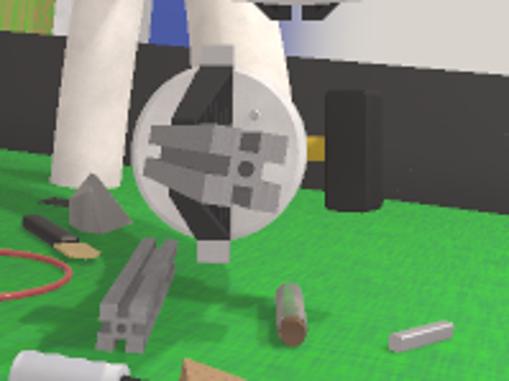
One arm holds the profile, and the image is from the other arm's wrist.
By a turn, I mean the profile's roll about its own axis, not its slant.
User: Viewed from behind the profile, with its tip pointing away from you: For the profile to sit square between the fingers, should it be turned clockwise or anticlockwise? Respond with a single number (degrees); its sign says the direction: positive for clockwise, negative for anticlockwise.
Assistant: +9

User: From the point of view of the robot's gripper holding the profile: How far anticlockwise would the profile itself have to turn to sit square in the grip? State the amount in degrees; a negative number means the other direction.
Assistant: -9
